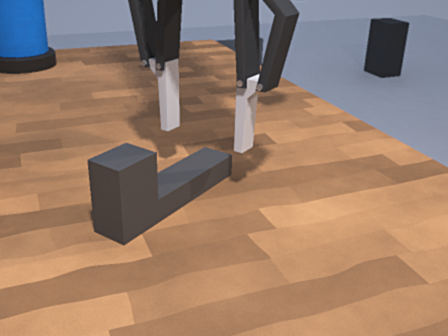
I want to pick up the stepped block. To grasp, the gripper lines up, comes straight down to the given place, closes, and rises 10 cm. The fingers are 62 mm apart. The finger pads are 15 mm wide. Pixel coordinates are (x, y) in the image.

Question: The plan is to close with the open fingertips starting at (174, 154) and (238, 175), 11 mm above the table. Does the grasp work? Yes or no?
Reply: Yes
